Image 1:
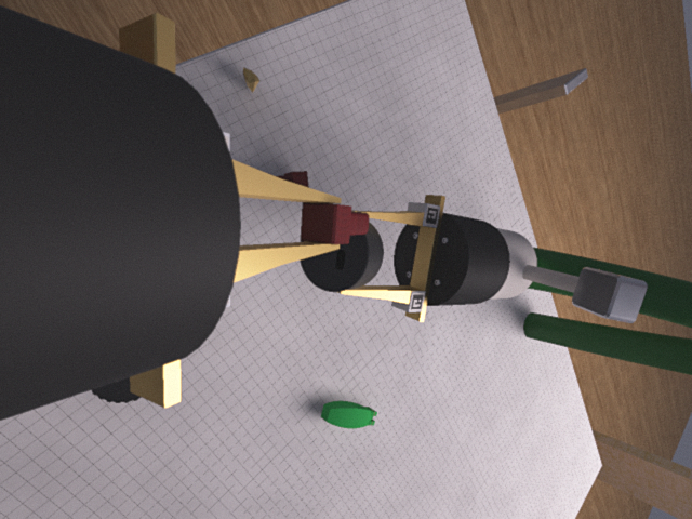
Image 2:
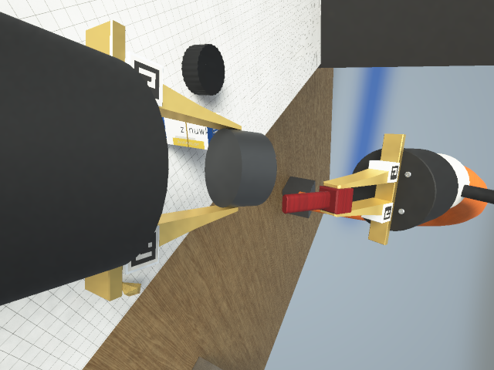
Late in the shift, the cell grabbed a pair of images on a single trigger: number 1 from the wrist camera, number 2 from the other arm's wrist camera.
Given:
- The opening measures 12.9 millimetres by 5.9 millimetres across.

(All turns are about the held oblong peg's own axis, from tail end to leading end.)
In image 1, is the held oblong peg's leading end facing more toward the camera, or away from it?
away
